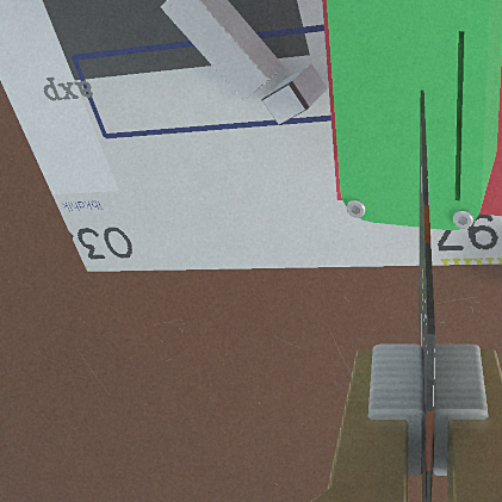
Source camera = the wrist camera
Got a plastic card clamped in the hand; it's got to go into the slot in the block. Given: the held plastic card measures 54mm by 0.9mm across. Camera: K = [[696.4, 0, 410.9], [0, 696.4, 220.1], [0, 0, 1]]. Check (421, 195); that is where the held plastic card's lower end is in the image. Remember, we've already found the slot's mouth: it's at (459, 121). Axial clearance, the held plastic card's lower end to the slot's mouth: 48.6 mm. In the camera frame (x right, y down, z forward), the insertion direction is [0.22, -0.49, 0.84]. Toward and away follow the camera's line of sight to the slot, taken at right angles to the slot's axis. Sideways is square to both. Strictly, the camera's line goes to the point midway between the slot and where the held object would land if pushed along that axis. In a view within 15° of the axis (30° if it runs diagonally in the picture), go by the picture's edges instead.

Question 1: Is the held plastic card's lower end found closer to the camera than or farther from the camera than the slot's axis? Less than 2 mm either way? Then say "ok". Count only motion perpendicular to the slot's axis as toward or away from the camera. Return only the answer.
ok
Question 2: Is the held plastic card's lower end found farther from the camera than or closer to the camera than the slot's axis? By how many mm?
1 mm farther
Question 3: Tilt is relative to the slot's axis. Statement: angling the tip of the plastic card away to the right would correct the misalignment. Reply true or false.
true
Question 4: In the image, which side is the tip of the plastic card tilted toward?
Left
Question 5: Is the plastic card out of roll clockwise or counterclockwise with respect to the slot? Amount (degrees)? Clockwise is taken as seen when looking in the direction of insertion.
1 degree clockwise
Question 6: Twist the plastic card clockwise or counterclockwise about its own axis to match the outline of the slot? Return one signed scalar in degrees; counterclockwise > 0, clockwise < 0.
1
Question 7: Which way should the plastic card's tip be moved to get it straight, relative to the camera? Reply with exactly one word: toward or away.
toward
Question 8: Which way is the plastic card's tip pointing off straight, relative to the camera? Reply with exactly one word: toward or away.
away
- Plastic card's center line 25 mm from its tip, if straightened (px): (397, 248)
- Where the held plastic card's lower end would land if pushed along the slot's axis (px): (454, 121)
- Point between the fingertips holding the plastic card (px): (425, 374)
